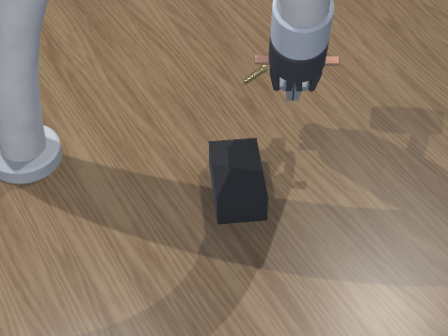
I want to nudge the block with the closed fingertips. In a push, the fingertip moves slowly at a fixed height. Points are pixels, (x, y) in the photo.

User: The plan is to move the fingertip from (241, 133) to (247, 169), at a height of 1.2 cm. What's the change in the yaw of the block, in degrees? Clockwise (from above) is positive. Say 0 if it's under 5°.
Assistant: 8
